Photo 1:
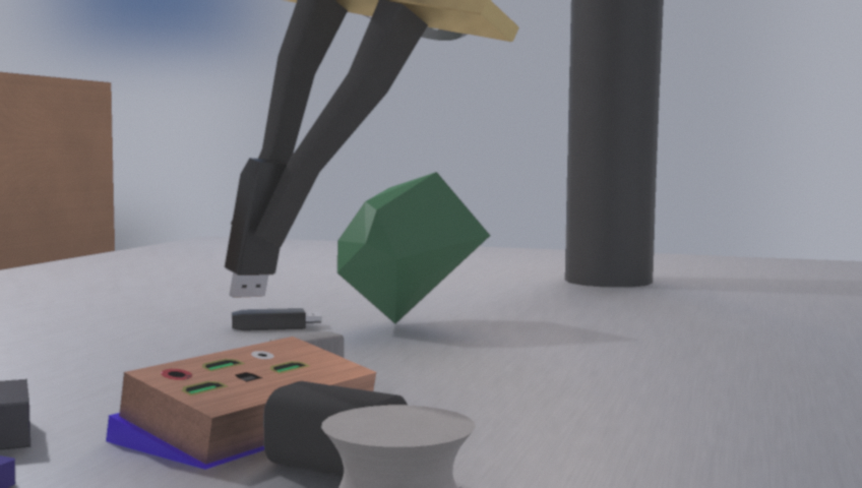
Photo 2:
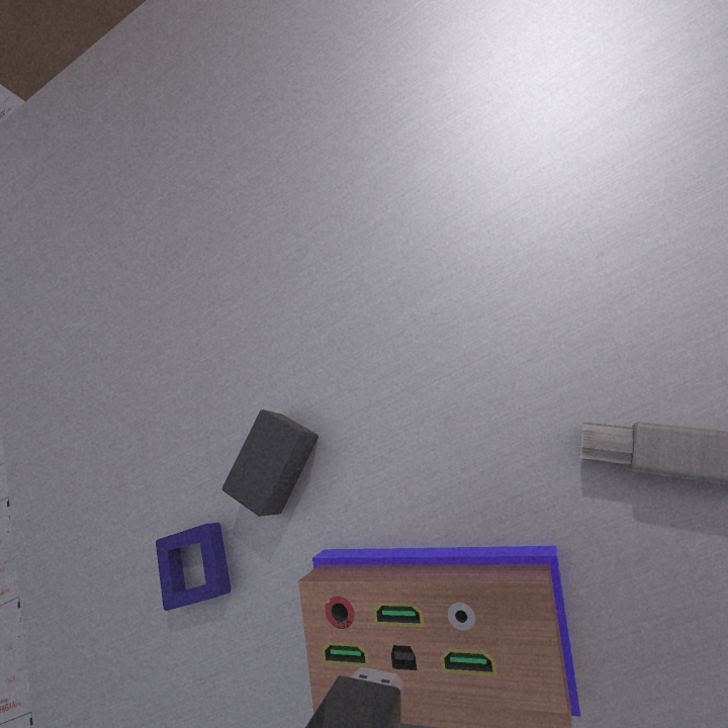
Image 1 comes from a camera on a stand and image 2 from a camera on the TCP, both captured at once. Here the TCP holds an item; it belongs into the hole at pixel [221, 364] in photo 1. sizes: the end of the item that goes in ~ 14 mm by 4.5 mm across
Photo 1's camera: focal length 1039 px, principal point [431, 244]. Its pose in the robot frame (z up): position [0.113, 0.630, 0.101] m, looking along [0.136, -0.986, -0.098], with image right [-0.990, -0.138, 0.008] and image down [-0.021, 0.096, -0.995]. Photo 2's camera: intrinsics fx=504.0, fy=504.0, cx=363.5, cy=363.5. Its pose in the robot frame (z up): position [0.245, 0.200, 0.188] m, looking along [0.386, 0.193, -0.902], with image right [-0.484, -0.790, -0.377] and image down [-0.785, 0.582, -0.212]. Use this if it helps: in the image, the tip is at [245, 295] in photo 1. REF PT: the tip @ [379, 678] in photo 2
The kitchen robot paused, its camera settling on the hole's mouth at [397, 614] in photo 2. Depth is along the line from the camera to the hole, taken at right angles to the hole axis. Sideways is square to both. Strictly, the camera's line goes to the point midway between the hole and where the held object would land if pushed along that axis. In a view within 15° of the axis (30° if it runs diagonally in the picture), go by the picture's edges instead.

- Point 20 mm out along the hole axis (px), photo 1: [228, 312]
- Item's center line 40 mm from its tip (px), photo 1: [264, 187]
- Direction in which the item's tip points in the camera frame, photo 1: [-0.20, 0.96, 0.19]
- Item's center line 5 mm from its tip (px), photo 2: [373, 689]
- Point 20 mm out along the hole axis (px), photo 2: [377, 645]
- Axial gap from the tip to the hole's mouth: 27.5 mm
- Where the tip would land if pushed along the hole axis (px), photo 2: [407, 630]
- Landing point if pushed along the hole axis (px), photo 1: [235, 367]
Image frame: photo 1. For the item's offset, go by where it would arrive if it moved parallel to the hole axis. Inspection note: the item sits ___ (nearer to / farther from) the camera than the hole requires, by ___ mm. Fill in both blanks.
Nearer to, 1.6 mm
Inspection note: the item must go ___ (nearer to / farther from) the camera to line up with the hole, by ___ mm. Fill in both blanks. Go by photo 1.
Farther from, 1.6 mm
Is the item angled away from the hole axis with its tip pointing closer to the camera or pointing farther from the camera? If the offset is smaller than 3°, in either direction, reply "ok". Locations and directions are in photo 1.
ok
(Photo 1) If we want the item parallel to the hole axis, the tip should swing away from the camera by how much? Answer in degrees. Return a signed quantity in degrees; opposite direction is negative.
+1
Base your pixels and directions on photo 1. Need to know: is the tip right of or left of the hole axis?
Right
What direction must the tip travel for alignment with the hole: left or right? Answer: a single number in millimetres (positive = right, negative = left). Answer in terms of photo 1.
-5.3
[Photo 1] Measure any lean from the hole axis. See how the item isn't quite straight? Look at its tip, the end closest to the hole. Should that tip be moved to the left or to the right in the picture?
Right
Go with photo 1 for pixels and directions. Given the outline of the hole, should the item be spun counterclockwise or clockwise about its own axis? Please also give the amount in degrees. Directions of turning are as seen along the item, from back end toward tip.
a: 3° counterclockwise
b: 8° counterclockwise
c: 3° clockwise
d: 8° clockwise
b
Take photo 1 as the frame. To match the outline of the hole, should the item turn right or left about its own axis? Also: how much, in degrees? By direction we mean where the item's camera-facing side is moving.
Right, 8°
